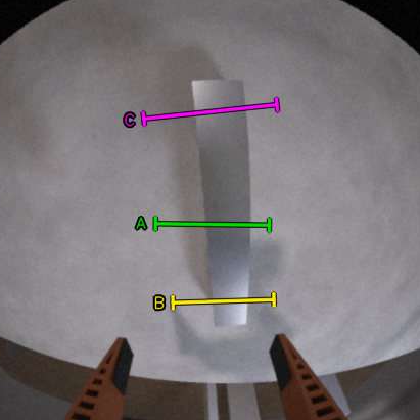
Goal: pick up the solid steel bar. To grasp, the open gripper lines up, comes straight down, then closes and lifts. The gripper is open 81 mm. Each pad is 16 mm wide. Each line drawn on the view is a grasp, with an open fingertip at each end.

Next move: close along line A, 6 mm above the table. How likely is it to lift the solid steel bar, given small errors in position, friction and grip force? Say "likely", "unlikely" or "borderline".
likely
